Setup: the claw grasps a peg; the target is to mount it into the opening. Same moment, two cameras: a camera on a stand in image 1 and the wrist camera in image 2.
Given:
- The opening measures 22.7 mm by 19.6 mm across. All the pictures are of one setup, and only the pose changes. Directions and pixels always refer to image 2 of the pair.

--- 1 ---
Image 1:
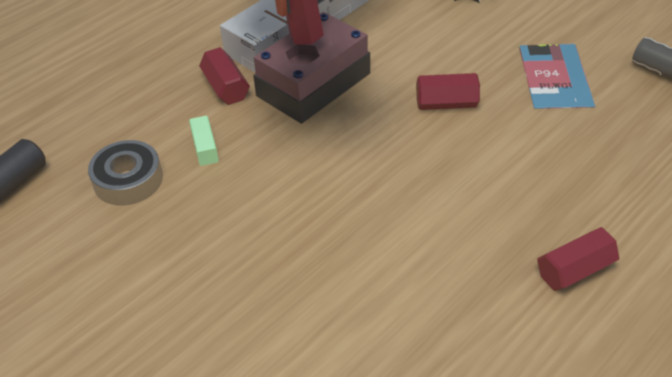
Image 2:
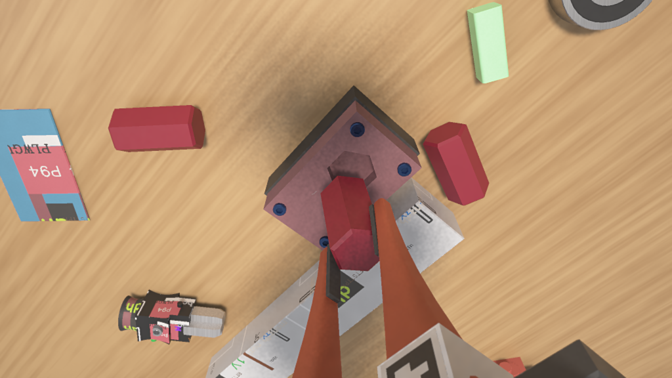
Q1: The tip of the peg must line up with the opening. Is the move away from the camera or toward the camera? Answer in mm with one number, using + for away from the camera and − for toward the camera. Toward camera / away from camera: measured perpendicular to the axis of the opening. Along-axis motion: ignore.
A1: -5.8
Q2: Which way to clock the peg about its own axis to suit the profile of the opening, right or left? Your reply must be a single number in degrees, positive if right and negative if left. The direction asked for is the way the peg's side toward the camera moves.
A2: 0
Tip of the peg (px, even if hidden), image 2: (345, 194)
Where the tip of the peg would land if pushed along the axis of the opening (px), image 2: (344, 184)

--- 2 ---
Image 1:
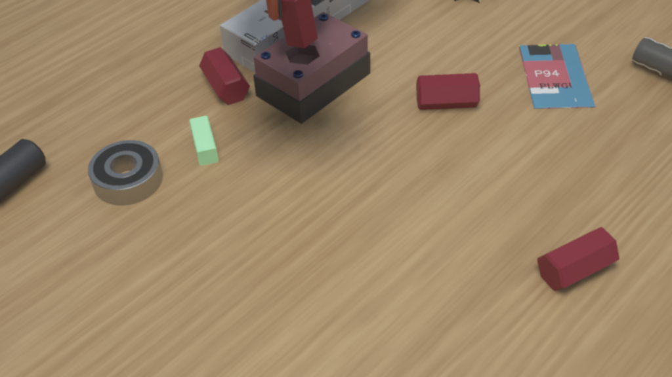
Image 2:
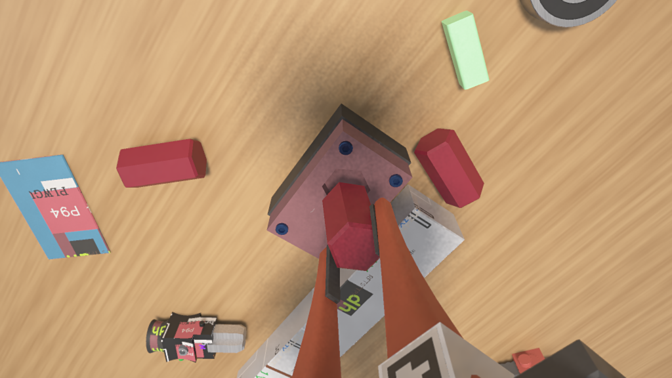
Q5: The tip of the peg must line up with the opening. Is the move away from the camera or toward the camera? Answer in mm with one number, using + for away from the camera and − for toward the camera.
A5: -0.1
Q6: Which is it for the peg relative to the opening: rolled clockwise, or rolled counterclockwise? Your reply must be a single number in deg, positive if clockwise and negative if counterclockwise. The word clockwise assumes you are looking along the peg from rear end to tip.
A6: +6
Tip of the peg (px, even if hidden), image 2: (346, 202)
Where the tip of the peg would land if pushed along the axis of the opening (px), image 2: (346, 188)

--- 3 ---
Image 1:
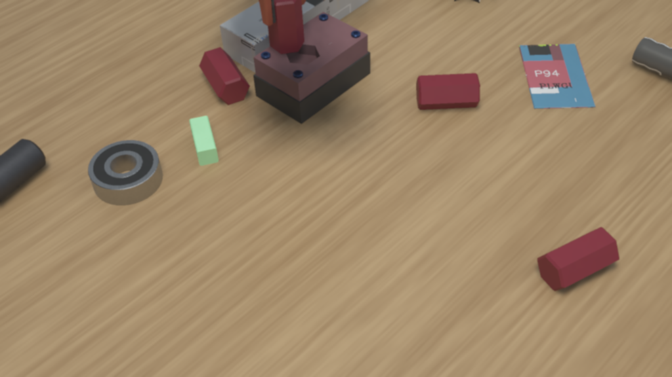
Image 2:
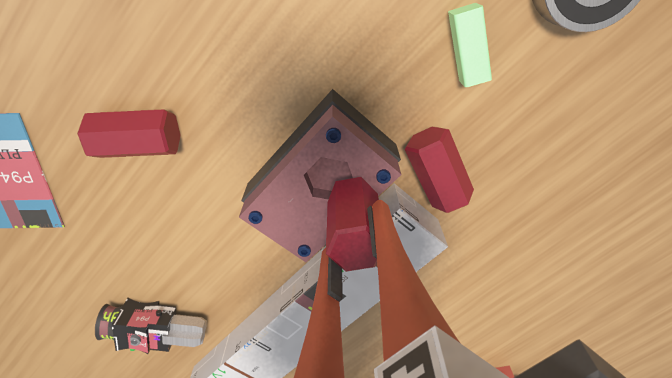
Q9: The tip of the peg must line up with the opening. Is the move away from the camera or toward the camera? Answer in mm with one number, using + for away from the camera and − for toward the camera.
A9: -8.0
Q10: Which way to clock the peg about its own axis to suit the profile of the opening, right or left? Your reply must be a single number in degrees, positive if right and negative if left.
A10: +23
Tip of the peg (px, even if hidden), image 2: (352, 196)
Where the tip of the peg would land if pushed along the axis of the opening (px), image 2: (352, 195)

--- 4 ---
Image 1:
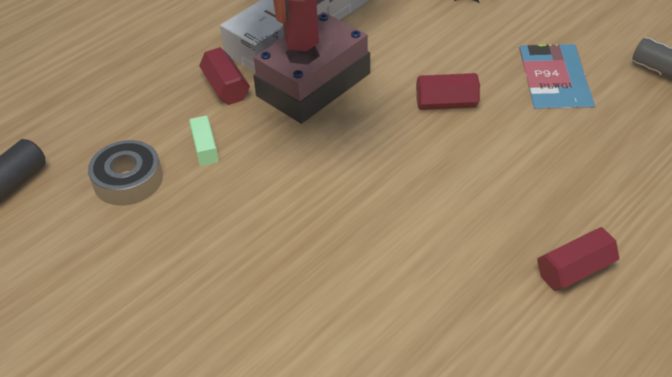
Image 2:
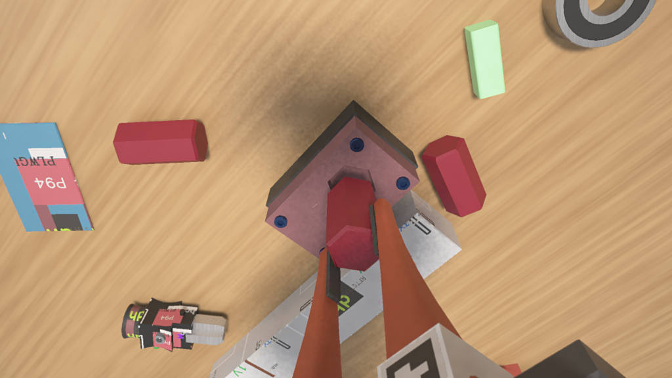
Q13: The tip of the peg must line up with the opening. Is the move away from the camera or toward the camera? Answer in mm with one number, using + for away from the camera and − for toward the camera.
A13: 0.0
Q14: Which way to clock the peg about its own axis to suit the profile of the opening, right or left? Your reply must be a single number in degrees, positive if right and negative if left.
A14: 0
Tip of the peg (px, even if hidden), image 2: (352, 196)
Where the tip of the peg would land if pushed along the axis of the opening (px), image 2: (351, 186)

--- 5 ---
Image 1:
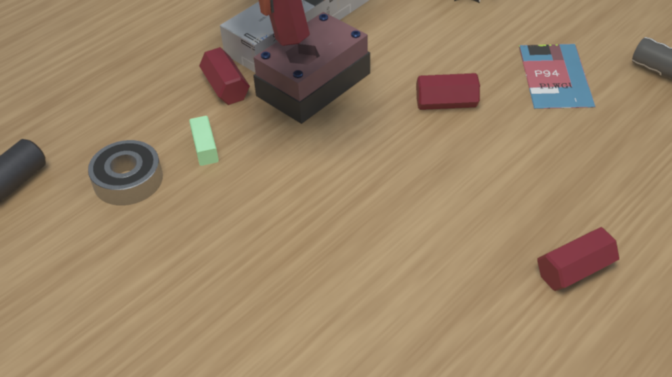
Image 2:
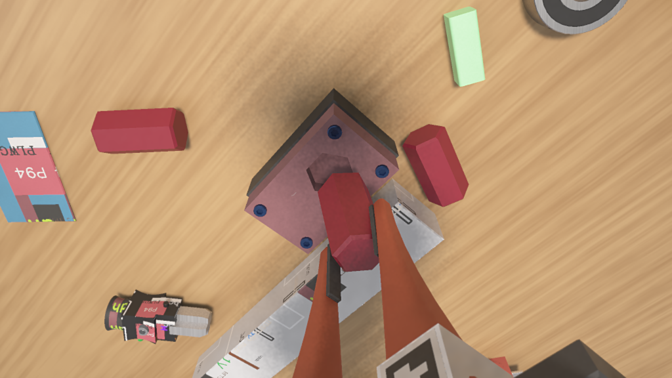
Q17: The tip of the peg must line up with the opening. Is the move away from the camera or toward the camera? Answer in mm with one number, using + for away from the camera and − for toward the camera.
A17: -1.1
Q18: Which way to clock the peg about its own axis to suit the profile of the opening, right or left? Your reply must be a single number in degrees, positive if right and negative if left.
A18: +7
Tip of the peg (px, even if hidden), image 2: (342, 189)
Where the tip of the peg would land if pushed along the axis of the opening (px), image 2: (342, 176)

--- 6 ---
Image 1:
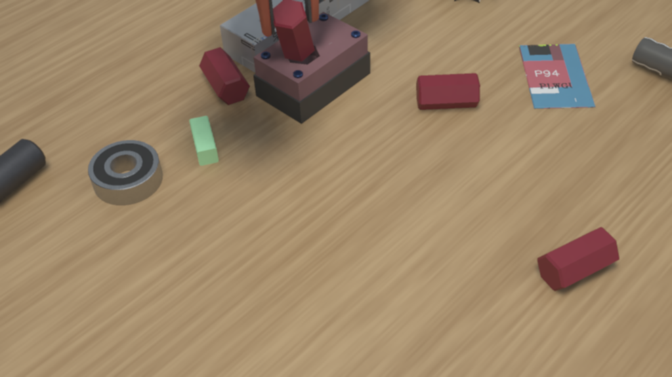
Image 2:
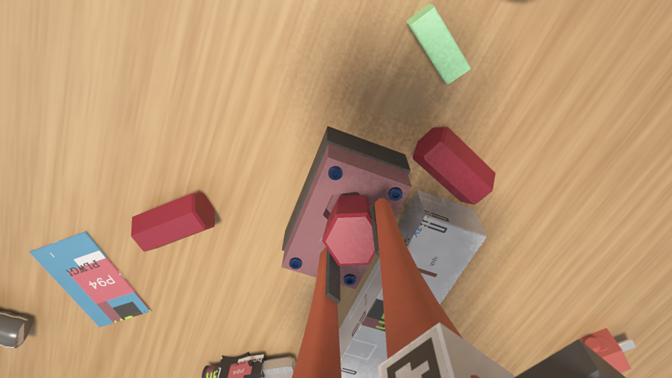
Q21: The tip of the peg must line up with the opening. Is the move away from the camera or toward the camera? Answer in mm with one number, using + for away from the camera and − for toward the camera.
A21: +0.4
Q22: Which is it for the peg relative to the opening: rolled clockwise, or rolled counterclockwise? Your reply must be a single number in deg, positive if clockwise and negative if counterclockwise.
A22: +5
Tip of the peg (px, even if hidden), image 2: (353, 216)
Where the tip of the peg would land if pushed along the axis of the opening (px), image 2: (352, 210)
